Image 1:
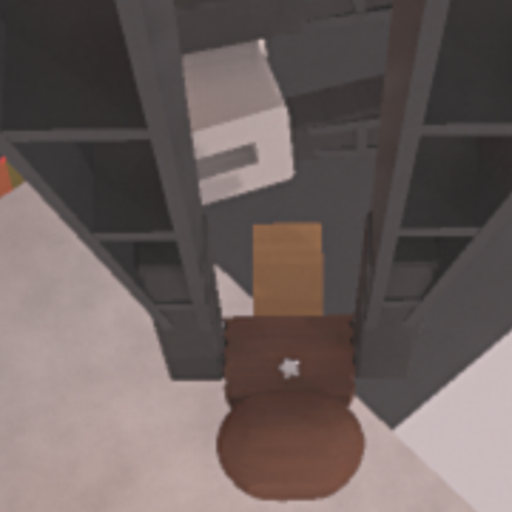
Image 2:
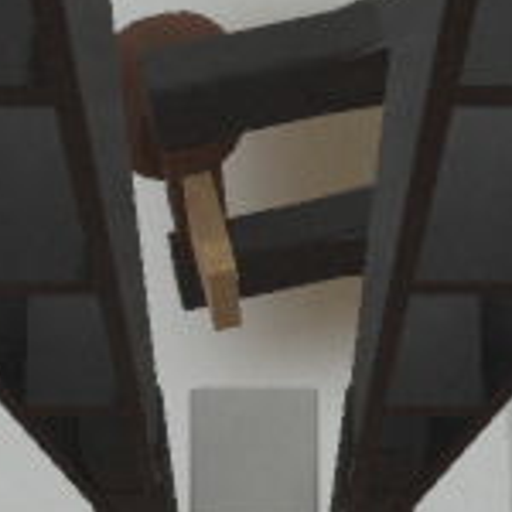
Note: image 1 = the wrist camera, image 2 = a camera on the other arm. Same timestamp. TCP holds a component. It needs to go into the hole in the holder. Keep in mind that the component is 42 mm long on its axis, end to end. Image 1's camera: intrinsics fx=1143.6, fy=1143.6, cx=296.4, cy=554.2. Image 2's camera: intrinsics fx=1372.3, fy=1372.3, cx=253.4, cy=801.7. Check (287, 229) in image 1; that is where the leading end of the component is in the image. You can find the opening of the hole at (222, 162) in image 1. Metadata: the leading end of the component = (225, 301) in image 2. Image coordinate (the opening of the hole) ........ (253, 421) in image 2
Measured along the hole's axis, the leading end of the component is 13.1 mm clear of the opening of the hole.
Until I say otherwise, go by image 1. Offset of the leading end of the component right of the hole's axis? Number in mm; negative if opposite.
+5.7
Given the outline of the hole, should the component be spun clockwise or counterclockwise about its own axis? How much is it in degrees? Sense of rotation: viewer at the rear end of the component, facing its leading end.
counterclockwise, 2 degrees
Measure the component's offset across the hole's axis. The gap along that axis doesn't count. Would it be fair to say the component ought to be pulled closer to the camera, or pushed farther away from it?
pulled
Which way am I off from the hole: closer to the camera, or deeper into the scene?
Deeper into the scene.
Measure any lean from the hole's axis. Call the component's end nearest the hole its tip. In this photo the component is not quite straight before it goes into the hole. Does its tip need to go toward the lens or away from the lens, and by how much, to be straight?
Away from the lens, 10°
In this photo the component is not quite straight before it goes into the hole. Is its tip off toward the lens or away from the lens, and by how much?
Toward the lens, 10°
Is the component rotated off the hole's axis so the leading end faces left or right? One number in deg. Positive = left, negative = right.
-19
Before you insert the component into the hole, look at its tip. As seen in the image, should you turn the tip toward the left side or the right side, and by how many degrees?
The left side, 19 degrees
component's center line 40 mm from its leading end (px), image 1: (291, 478)
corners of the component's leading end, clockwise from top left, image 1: (254, 224), (319, 223), (319, 233), (254, 234)
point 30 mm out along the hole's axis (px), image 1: (278, 312)
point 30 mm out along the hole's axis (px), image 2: (253, 196)
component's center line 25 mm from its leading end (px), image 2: (186, 154)
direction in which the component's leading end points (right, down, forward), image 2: [0.21, 0.91, -0.37]
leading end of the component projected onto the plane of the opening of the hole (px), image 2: (225, 403)
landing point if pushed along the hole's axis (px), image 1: (262, 167)
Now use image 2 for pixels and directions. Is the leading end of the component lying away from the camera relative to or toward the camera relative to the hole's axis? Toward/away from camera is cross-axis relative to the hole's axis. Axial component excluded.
toward
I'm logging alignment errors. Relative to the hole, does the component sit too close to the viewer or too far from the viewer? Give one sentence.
It sits too close to the viewer.
